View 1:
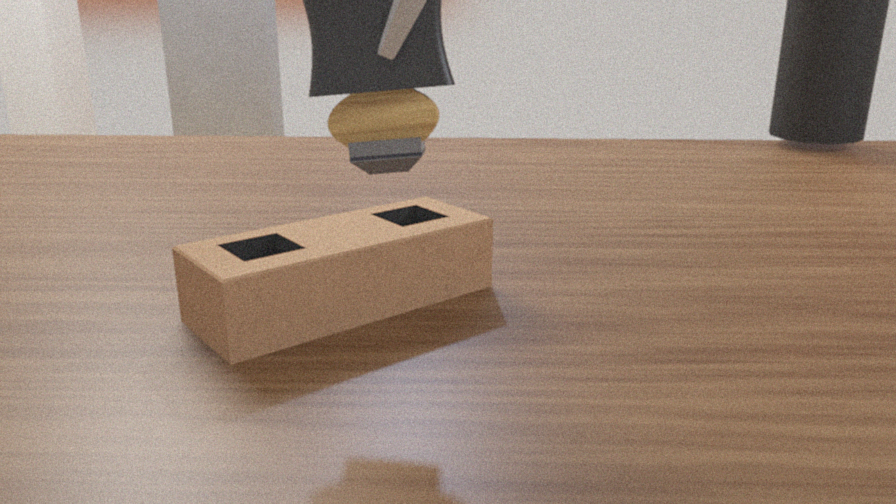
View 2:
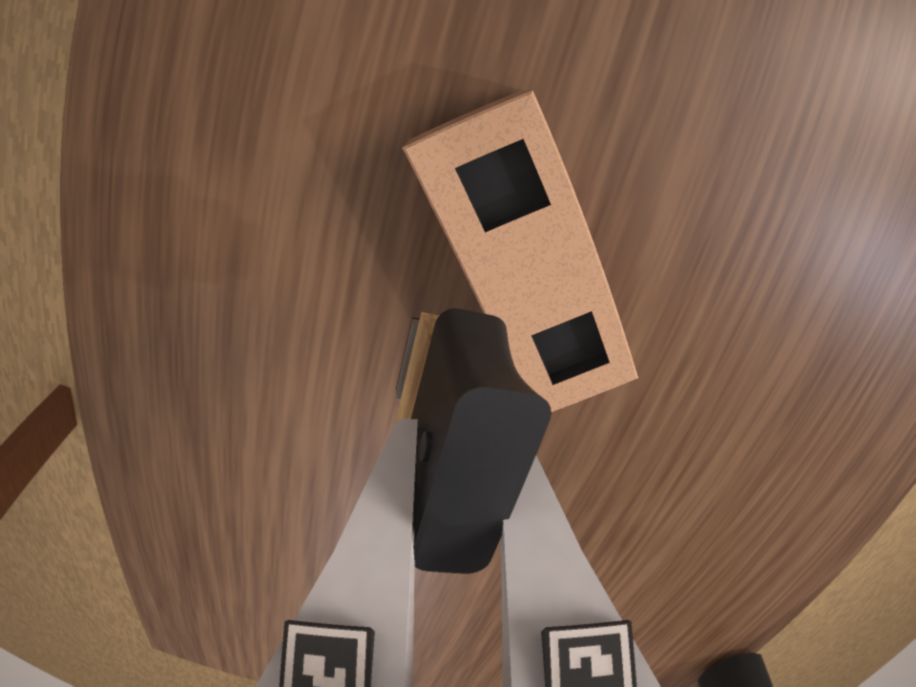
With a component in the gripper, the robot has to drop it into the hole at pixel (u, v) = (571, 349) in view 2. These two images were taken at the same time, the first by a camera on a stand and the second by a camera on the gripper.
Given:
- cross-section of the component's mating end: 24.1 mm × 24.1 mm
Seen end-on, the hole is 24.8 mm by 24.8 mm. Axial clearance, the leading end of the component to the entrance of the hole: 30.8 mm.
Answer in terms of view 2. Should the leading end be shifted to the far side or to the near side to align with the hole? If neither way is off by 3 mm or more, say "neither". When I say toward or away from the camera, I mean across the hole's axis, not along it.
far side
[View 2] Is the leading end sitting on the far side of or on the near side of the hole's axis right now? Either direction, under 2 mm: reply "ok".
near side
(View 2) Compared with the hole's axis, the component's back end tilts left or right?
right
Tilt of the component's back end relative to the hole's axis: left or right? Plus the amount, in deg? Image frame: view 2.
right, 8°
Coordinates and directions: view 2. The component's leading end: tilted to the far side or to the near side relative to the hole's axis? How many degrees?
far side, 1°
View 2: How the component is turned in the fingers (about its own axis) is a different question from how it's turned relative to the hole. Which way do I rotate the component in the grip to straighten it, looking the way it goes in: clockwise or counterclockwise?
counterclockwise
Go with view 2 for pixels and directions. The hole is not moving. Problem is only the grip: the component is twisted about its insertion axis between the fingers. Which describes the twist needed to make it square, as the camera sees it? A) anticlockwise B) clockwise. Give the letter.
A
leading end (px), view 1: (390, 171)
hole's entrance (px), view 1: (409, 215)
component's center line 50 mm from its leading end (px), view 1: (376, 22)
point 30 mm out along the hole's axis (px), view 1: (408, 145)
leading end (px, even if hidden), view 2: (441, 352)
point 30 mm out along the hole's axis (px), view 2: (588, 392)
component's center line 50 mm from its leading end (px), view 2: (463, 448)
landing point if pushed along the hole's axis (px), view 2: (443, 311)
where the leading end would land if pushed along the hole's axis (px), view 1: (392, 254)
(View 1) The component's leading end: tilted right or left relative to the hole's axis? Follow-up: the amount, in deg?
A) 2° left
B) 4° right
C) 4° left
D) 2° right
B
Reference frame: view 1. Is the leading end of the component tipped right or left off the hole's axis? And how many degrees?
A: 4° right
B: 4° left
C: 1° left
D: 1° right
A
